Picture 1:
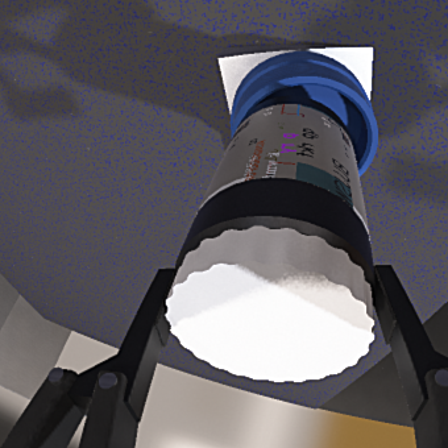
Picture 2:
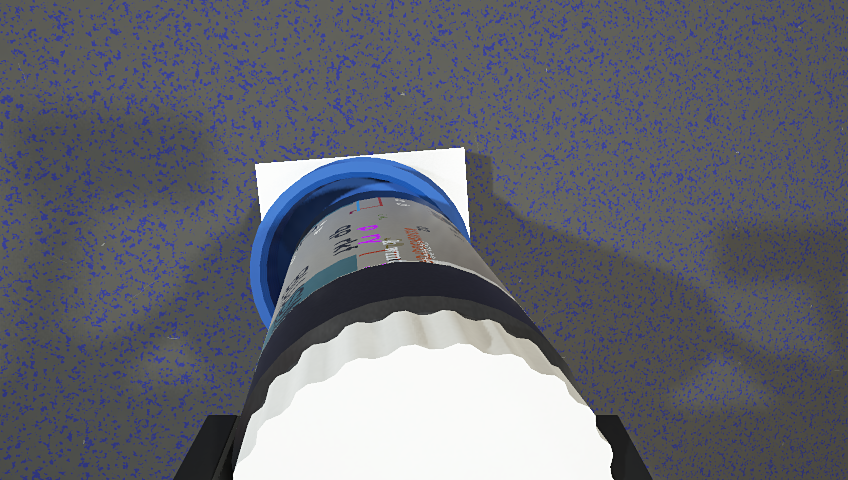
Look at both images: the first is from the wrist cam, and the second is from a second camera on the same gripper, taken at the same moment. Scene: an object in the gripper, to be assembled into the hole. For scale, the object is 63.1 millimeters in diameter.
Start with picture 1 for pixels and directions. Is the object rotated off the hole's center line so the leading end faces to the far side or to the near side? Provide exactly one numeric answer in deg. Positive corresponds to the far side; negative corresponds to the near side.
8.7
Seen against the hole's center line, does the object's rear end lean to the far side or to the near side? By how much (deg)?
8.7° to the near side
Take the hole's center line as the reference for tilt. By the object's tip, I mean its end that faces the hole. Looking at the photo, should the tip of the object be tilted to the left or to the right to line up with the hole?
To the left.
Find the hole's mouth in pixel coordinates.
(305, 144)
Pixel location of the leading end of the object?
(292, 150)
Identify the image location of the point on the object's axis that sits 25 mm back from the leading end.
(289, 173)
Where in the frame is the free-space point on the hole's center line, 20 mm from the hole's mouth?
(309, 165)
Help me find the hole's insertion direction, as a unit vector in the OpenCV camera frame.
[0.04, -0.82, 0.57]
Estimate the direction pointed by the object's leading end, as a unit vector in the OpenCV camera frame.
[0.15, -0.73, 0.66]
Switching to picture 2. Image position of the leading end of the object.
(381, 277)
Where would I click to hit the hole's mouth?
(361, 274)
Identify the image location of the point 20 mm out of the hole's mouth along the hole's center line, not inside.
(356, 286)
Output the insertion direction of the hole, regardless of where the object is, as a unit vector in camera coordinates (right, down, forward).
[-0.01, -0.14, 0.99]
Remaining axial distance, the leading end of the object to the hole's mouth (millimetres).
6.3 mm
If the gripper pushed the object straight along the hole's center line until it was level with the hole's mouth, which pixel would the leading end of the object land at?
(382, 274)
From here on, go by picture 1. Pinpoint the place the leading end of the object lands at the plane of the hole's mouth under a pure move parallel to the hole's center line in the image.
(292, 144)
